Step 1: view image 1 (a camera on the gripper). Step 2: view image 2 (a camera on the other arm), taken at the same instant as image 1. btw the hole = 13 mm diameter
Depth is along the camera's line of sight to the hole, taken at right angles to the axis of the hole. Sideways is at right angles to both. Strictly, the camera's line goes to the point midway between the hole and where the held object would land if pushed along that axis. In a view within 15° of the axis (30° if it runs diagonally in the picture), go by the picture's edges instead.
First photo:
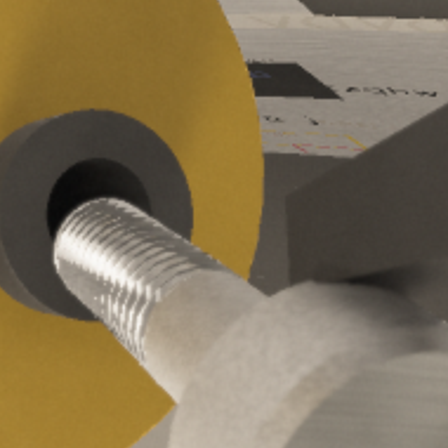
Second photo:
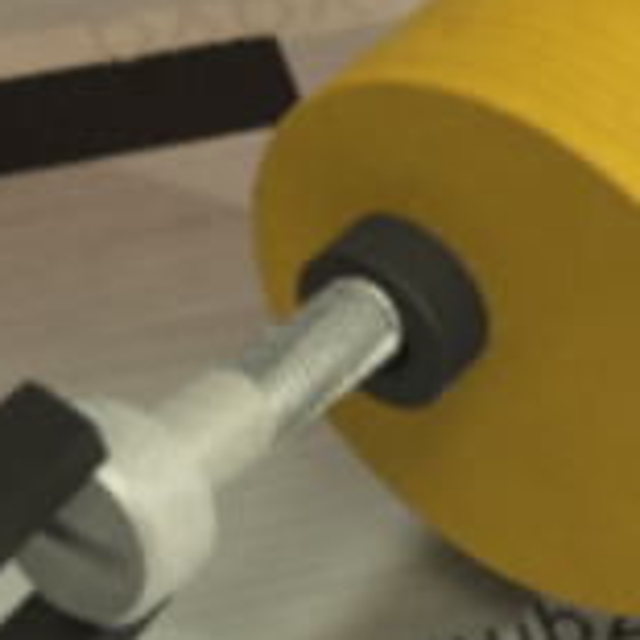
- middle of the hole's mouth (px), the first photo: (100, 215)
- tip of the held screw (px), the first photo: (102, 248)
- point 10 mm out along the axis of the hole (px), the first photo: (141, 215)
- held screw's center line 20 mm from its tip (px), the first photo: (171, 305)
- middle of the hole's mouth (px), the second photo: (369, 333)
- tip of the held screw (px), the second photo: (362, 320)
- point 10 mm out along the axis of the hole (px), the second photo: (320, 378)
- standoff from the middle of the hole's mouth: 0.002 m
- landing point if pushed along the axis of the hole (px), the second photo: (369, 313)
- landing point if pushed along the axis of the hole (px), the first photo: (97, 247)
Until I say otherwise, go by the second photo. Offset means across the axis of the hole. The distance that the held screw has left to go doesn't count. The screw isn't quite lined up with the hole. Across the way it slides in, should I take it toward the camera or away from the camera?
away
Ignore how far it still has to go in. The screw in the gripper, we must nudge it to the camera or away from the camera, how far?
Away from the camera, 3 mm.
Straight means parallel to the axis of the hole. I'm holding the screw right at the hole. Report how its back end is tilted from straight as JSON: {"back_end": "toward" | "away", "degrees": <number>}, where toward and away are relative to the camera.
{"back_end": "toward", "degrees": 15}
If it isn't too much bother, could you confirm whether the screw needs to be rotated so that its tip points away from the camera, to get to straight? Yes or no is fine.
No
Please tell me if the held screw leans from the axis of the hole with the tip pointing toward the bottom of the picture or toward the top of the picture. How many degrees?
4° down
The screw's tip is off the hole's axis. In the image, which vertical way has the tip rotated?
Down
